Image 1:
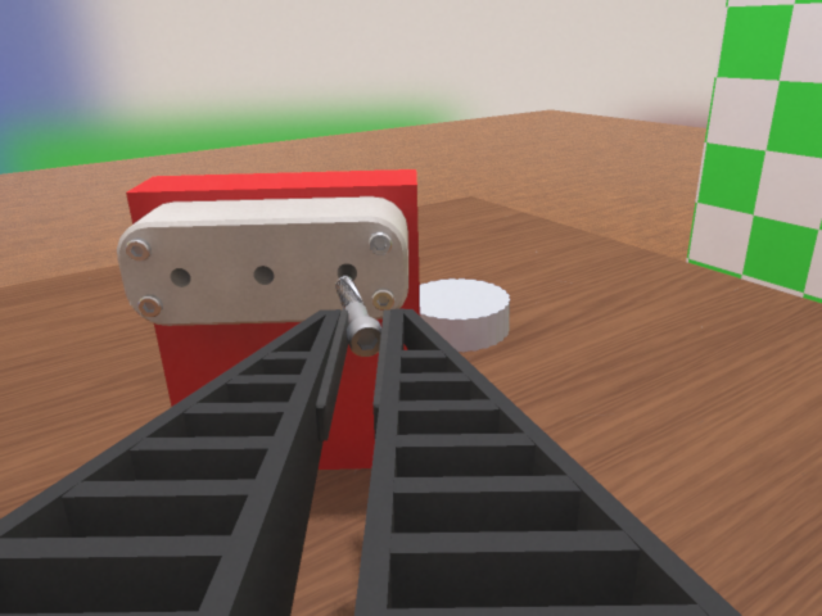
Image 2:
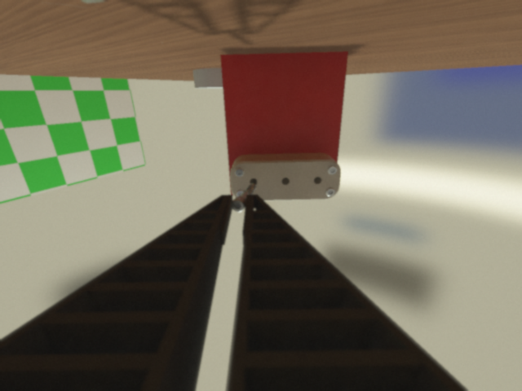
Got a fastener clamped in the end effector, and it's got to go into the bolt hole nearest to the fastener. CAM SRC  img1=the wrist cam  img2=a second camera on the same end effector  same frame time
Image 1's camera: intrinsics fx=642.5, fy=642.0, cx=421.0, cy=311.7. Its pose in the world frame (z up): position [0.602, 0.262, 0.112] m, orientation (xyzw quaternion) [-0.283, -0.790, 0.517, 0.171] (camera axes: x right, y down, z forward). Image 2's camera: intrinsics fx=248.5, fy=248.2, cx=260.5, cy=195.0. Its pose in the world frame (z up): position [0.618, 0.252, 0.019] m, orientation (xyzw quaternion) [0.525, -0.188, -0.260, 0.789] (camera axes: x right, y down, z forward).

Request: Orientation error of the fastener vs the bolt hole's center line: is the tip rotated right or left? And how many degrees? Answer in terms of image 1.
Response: left, 13 deg

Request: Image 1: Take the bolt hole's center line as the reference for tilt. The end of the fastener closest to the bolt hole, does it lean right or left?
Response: It leans left.
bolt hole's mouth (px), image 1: [347, 273]
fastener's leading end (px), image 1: [344, 285]
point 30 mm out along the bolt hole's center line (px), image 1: [331, 335]
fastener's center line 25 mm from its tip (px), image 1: [366, 339]
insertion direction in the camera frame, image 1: [-0.02, -0.41, 0.91]
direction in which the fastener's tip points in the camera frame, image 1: [-0.25, -0.40, 0.88]
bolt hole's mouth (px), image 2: [253, 182]
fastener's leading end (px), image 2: [252, 186]
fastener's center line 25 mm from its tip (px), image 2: [237, 205]
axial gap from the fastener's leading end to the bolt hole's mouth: 7.1 mm
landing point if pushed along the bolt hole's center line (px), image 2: [253, 182]
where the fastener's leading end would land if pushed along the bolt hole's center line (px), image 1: [347, 272]
